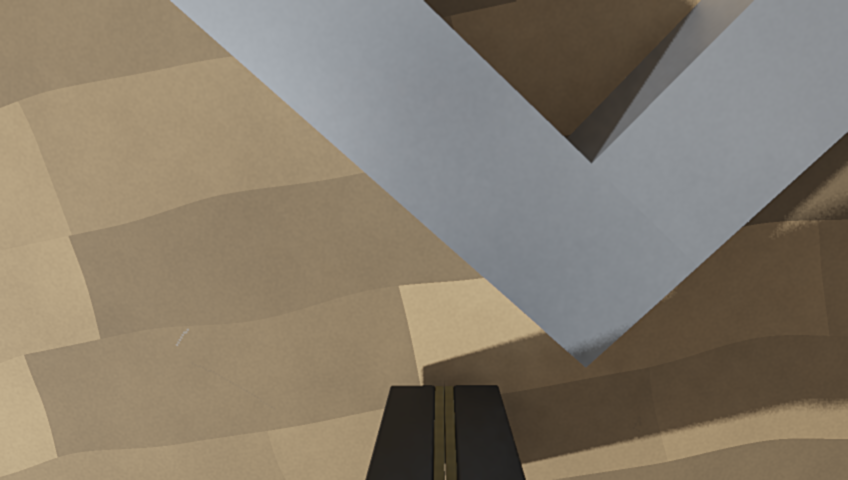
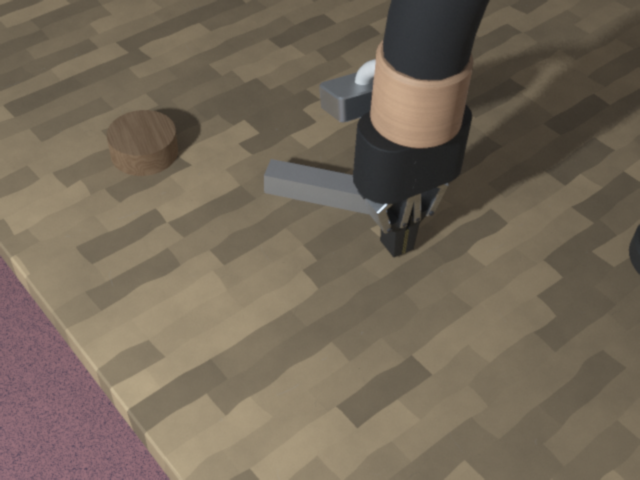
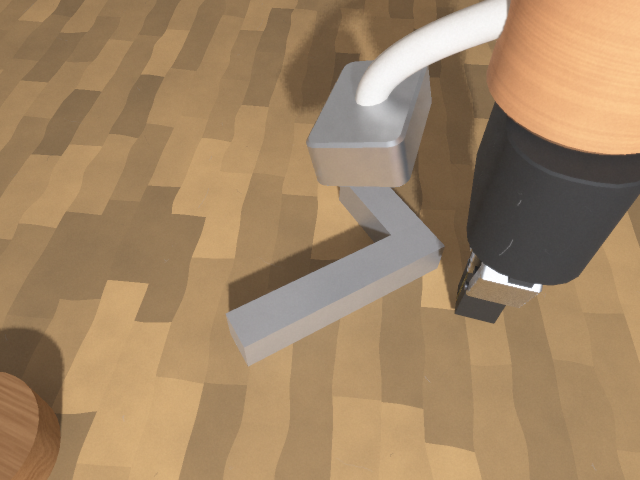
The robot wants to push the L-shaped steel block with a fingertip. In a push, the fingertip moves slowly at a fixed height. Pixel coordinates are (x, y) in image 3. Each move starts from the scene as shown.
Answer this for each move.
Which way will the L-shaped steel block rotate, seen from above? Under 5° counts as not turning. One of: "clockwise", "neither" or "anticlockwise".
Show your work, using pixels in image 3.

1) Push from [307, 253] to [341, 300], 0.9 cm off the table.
Center of mass: [352, 262]
Looking along the push, its line passes 1.9 cm right of the center of mass.
Pushing on the right turns it counterclockwise.
Answer: anticlockwise

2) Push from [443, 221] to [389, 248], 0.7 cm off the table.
Center of mass: [352, 262]
Looking along the push, its line passes 0.1 cm right of the center of mass.
That leaves almost no lever to turn it.
Answer: neither

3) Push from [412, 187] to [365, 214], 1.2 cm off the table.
Center of mass: [352, 262]
Looking along the push, its line passes 2.6 cm right of the center of mass.
Pushing on the right turns it counterclockwise.
Answer: anticlockwise

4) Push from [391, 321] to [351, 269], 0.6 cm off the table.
Center of mass: [352, 262]
Looking along the push, its line passes 0.1 cm left of the center of mass.
That leaves almost no lever to turn it.
Answer: neither
